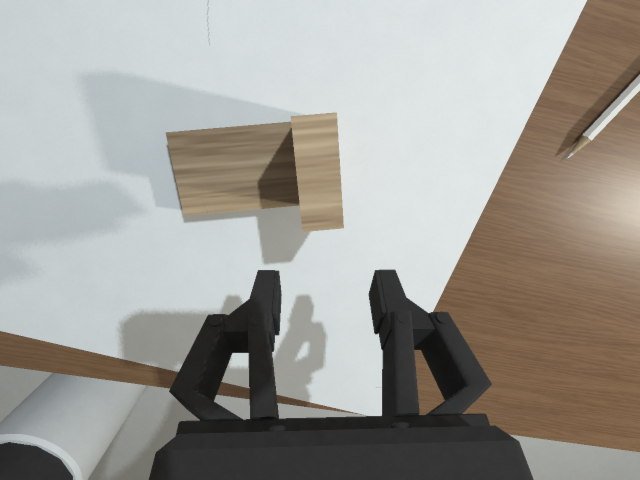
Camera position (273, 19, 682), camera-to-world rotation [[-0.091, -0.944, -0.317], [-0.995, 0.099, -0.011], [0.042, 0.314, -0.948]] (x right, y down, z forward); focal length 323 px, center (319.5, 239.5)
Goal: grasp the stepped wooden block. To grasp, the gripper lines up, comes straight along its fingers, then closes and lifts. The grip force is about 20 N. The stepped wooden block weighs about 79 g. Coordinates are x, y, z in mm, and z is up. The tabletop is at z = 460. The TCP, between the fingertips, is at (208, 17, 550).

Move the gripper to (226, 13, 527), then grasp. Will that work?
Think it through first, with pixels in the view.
Open fingertips: (287, 229) and (369, 229)
Their height above the table: 67 mm
Way in: clear.
The fingers overlap it by 6 mm from their tips.
Width at the pads: 19 mm
Once gripped, the pads press on it head-on.
Weight: about 79 g
Center of mass: (281, 168)
The pads can hold that.
Answer: Yes.

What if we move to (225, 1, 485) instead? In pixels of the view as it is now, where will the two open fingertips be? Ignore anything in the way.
(309, 210) and (374, 210)

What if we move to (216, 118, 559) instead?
(31, 299) and (134, 298)

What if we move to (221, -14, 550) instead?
(346, 250) and (438, 250)

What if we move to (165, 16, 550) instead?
(294, 362) and (377, 361)
